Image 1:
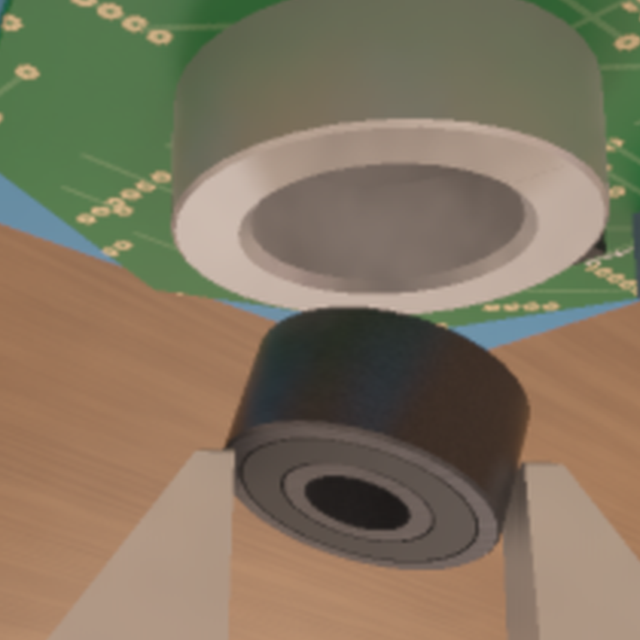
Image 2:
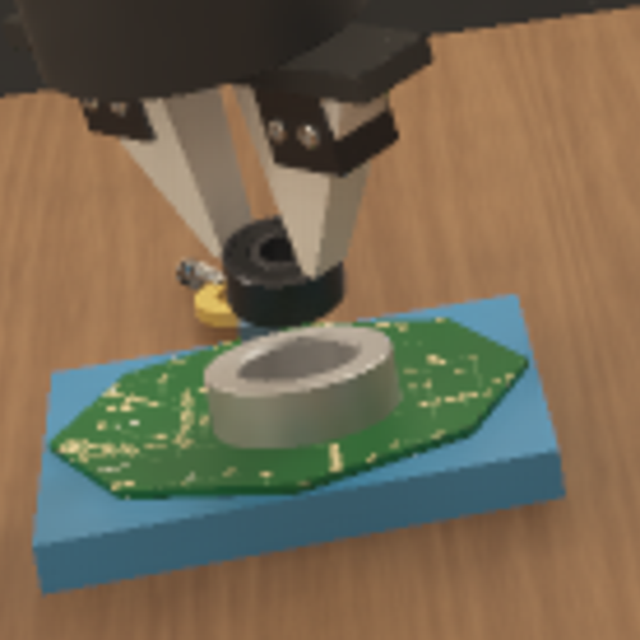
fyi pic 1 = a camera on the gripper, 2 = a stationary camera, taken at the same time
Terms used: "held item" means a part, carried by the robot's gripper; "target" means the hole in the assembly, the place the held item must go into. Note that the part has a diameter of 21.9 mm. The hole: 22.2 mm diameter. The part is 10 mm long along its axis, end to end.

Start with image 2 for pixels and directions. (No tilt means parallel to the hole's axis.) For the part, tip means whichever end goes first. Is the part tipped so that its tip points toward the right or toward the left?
Its tip points toward the left.

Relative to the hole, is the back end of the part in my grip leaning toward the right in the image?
Yes

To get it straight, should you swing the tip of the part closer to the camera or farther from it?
closer

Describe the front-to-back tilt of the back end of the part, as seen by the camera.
Leaning toward the camera

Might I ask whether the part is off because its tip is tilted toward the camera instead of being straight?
No
